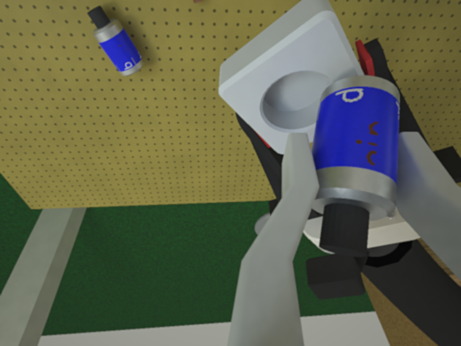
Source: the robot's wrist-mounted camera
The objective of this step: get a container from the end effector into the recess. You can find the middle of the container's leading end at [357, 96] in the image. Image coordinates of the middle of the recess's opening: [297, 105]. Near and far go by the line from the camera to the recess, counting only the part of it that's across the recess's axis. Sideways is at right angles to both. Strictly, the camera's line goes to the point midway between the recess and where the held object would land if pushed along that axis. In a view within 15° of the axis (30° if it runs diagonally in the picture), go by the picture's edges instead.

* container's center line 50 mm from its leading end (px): [343, 239]
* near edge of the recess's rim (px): [286, 77]
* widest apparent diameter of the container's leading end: 66 px
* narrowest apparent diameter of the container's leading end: 39 px
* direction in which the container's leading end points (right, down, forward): [0.25, -0.91, 0.34]
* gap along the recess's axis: 5.7 mm
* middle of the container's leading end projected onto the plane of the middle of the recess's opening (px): [353, 87]
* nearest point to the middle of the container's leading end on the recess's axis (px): [300, 115]
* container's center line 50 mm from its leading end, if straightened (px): [416, 230]

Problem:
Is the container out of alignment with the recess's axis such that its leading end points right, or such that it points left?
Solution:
right

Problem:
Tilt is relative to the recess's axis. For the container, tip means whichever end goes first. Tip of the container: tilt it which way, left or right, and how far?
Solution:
19.6° to the left

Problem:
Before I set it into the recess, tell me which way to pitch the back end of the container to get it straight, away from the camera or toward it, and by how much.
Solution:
Toward the camera by 7.7°

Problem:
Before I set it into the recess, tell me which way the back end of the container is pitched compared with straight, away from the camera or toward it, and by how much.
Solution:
Away from the camera by 7.7°
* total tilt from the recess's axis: 21.0 deg
